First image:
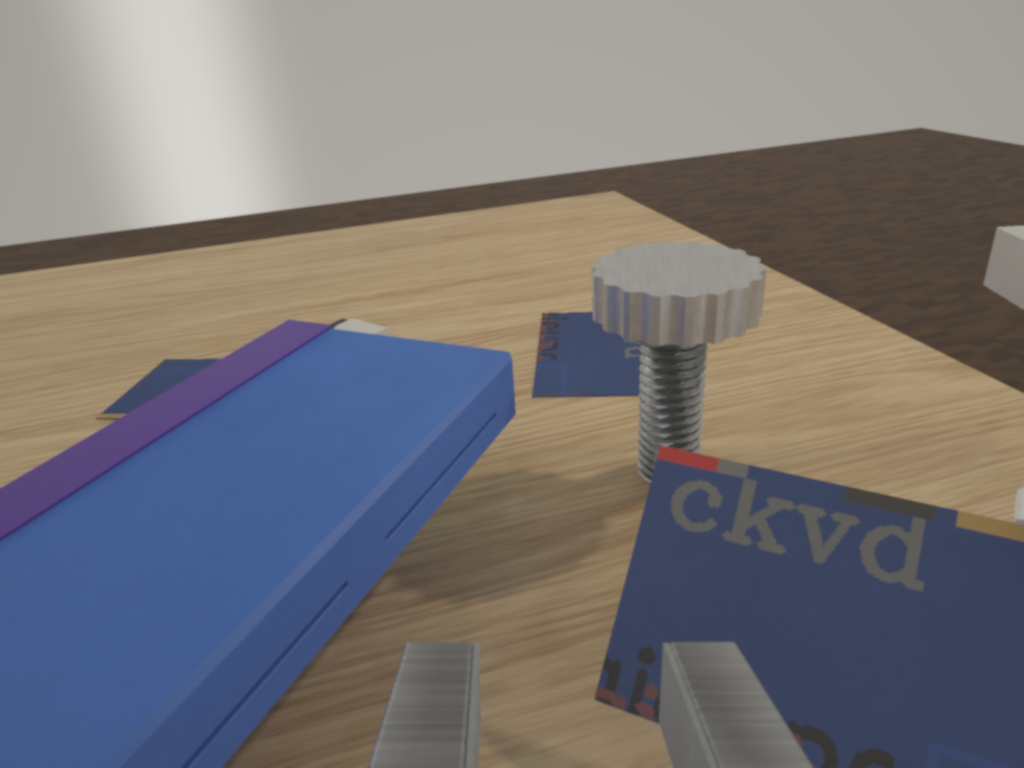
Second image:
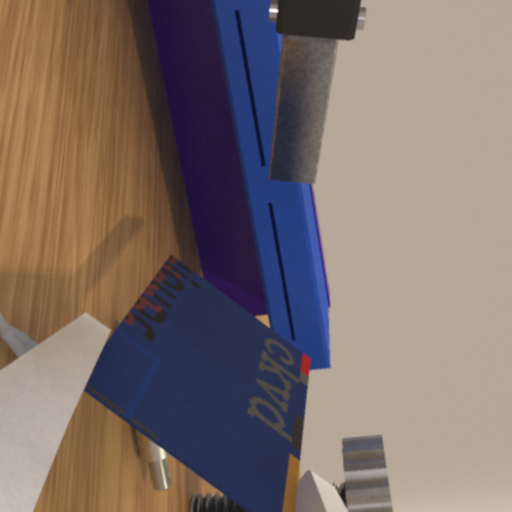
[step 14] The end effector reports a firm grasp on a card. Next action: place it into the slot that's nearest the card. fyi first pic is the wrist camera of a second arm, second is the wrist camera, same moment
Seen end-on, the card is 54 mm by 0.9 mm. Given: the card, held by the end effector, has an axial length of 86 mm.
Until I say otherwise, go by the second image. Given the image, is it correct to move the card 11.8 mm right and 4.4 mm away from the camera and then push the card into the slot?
Not yet. Tilt the card's back end 2° right, pivoting on its leading end. Roll it 44° clockwise, as seen from its back end. Then make that move, and slide it straight in.
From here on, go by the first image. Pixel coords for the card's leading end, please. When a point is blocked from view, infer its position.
(628, 567)
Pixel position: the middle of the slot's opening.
(448, 469)
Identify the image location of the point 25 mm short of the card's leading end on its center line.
(751, 603)
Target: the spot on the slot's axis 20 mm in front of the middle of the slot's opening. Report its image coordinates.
(526, 485)
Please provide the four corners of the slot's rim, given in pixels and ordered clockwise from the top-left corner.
(494, 414), (494, 418), (389, 538), (388, 533)
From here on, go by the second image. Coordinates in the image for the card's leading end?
(240, 307)
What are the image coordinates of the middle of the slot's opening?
(282, 273)
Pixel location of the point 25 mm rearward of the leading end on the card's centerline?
(228, 340)
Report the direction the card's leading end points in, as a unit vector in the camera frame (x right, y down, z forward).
[0.15, -0.24, 0.96]
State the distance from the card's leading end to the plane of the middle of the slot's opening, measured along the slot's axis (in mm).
46.1 mm
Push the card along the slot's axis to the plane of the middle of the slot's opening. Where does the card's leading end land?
(252, 256)
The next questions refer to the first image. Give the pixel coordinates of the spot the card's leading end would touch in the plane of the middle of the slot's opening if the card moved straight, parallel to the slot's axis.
(436, 522)
